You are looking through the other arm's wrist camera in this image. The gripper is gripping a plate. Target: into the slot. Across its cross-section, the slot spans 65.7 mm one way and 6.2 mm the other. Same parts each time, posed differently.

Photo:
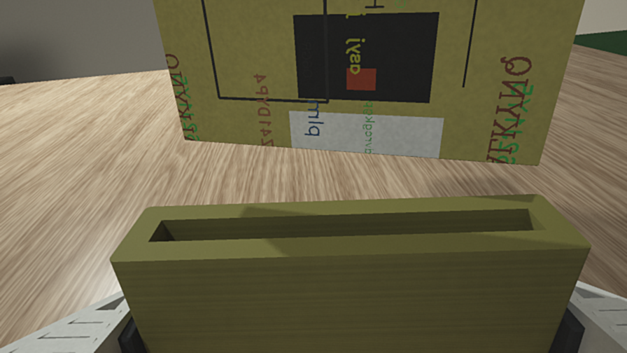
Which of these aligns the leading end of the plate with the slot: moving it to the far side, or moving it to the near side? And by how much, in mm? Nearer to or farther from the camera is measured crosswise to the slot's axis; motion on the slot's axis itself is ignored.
near side, 10.2 mm
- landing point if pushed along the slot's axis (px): x=343, y=193
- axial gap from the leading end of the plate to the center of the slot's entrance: 9.9 mm

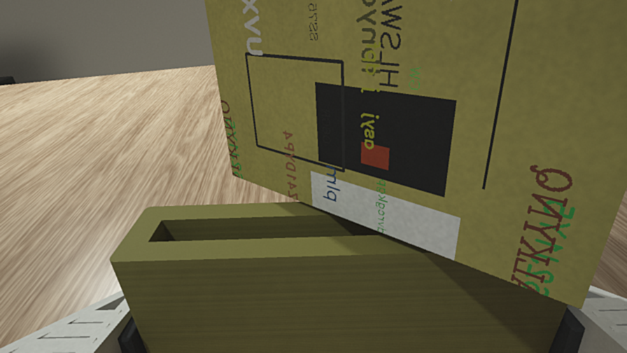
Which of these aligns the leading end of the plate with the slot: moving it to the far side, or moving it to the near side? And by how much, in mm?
near side, 0.5 mm
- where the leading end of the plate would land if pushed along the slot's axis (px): x=361, y=223
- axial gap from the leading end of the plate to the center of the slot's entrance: 1.2 mm

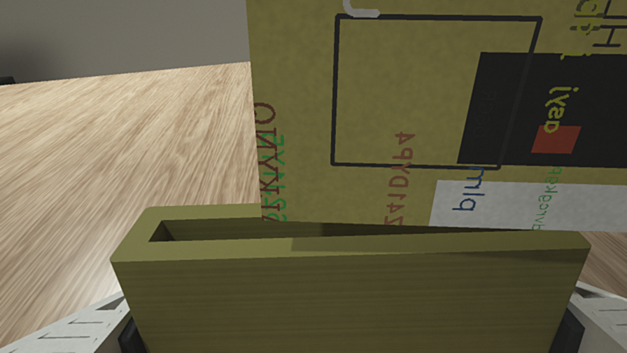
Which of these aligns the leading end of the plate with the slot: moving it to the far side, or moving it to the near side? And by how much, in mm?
far side, 4.1 mm
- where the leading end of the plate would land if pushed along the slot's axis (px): x=483, y=260
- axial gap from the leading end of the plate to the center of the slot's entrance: 7.2 mm

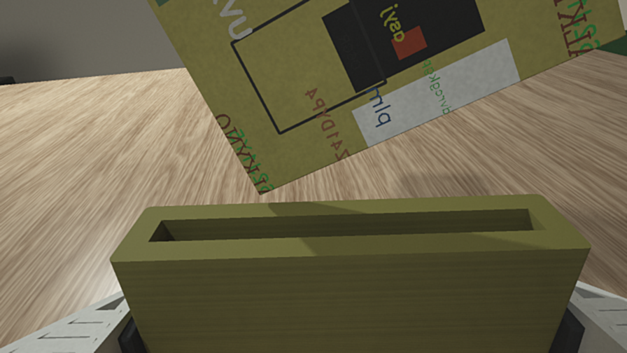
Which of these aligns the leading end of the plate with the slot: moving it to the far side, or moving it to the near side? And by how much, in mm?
near side, 11.3 mm
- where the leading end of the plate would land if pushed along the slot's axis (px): x=410, y=194
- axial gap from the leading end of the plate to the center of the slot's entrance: 14.4 mm

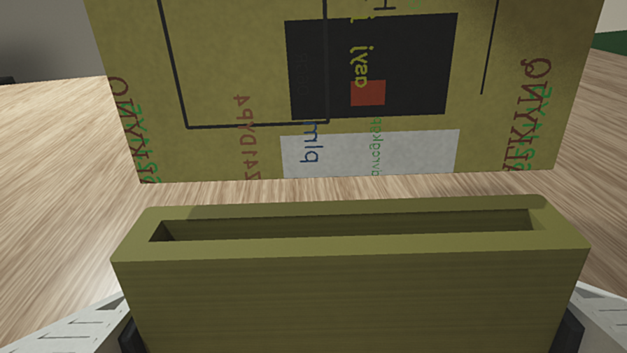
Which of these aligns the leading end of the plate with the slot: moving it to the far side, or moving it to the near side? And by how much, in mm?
0.0 mm
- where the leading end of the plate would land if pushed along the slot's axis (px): x=343, y=224
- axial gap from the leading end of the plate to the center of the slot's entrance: 10.4 mm

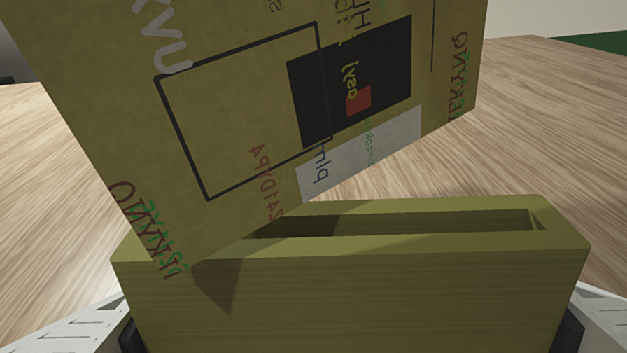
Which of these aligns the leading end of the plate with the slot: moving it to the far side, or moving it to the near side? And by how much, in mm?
near side, 4.0 mm
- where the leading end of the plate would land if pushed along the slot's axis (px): x=342, y=211
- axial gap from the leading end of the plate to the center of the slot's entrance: 7.7 mm

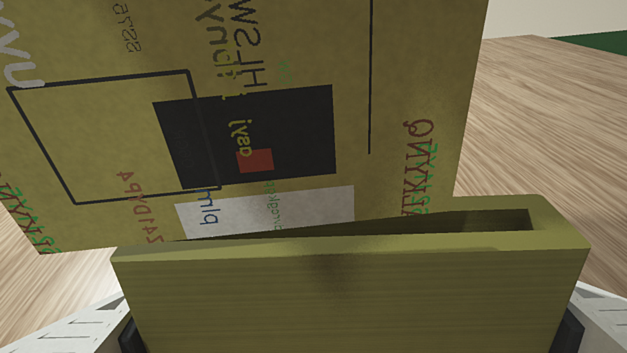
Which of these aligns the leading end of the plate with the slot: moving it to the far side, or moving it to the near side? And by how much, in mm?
far side, 2.7 mm
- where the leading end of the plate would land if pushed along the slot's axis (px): x=251, y=243
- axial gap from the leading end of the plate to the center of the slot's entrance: 3.6 mm

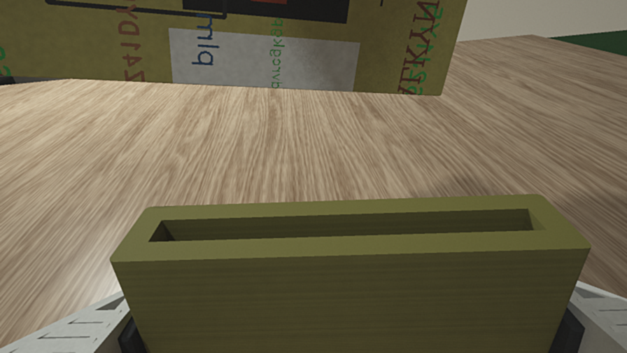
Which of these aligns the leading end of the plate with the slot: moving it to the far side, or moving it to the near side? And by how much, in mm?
near side, 3.6 mm
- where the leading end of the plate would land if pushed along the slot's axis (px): x=259, y=219
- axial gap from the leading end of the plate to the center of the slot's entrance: 24.4 mm
